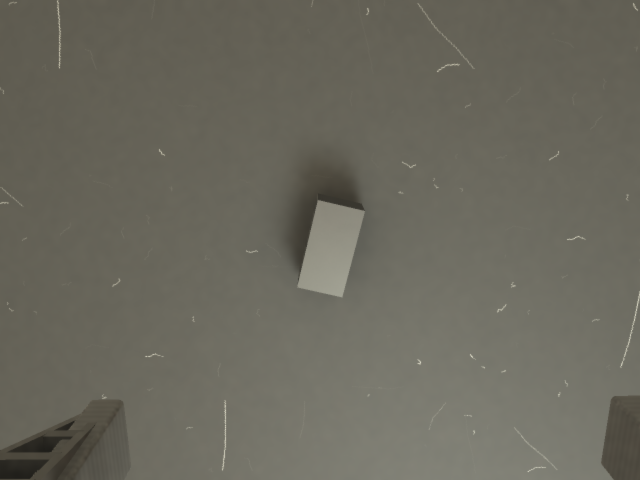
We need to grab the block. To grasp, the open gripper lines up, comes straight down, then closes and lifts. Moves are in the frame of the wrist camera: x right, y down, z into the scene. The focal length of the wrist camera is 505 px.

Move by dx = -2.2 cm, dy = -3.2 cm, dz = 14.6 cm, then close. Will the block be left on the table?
No

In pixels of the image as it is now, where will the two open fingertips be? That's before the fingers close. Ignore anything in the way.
(193, 261) and (400, 259)

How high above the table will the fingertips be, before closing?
0.6 cm

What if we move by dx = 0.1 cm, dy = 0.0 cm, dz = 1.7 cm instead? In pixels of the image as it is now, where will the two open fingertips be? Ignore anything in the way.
(159, 408) and (571, 404)
